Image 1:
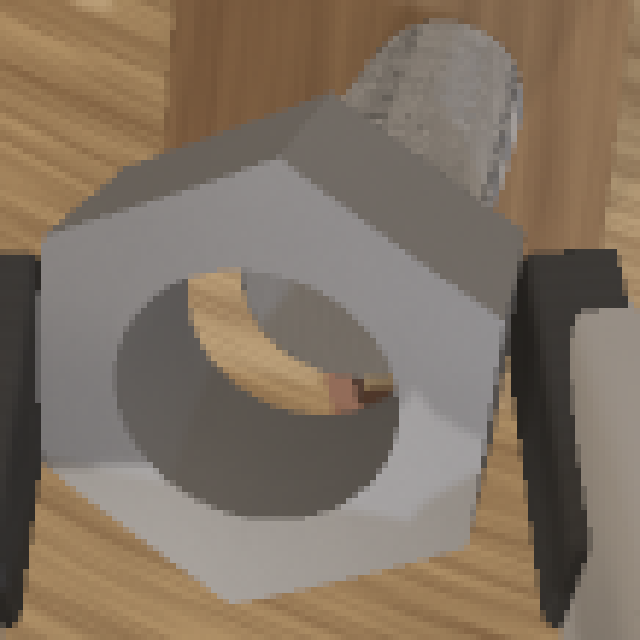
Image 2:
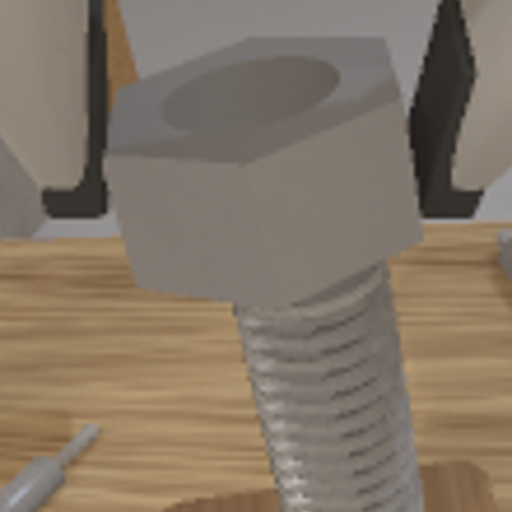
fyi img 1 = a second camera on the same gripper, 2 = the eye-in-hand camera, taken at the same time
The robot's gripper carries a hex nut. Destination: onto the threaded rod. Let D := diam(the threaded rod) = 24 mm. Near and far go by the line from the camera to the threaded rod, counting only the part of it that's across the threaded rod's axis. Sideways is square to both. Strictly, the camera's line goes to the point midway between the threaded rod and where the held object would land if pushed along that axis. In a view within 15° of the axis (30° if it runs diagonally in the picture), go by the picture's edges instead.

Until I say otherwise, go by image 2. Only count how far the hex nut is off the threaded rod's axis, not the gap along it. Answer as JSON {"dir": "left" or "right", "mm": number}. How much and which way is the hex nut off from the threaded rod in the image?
{"dir": "left", "mm": 2.5}
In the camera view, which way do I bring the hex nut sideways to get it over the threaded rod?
To the right
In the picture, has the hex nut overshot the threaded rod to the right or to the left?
It has overshot to the left.
